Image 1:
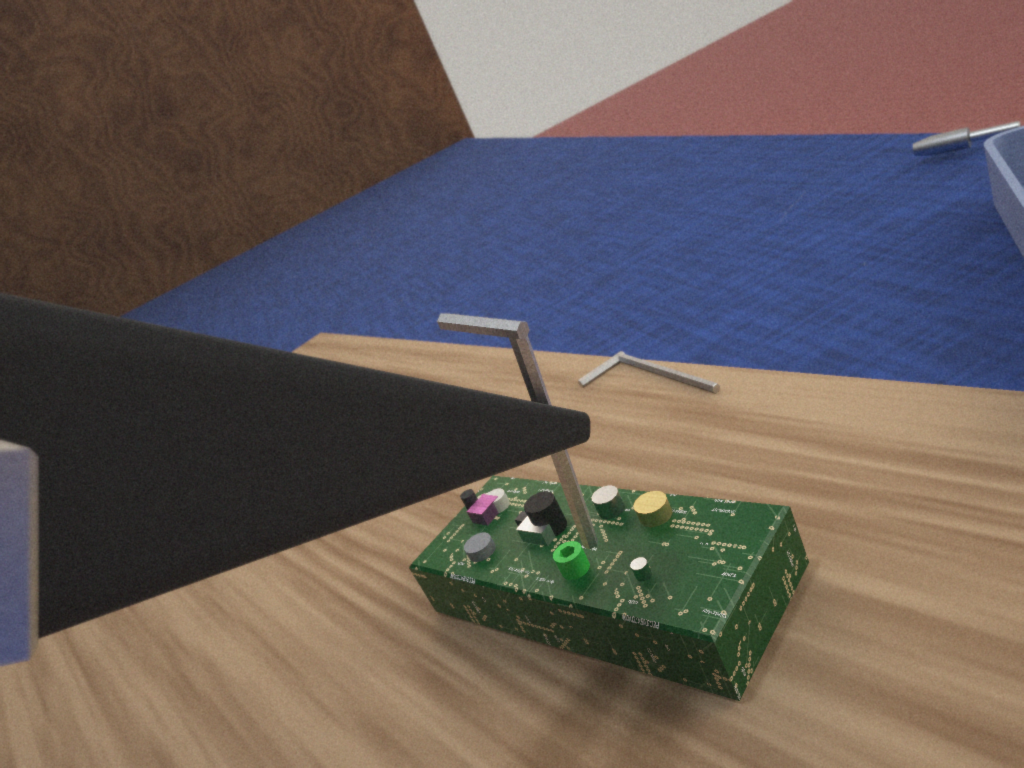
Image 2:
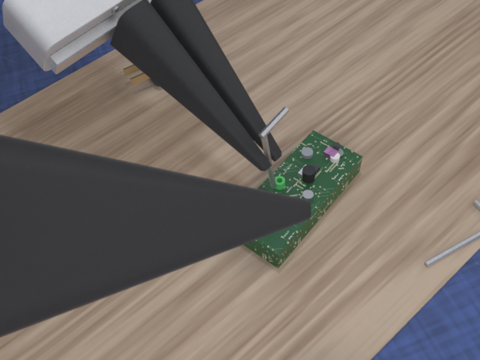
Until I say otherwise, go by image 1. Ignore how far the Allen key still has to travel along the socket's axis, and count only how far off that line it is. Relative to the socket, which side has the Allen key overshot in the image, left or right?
Right
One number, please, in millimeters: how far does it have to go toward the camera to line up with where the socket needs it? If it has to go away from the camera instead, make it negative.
-4.9 mm
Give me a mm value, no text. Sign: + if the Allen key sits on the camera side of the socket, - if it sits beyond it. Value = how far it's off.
4.9
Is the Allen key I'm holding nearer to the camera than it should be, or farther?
It's nearer than it should be.
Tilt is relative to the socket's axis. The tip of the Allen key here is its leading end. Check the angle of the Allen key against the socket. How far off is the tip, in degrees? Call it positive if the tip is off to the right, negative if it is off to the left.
-5°
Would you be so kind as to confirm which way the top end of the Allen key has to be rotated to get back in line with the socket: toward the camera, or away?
Away
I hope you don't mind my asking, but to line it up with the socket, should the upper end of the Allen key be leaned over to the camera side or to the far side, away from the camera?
Far side
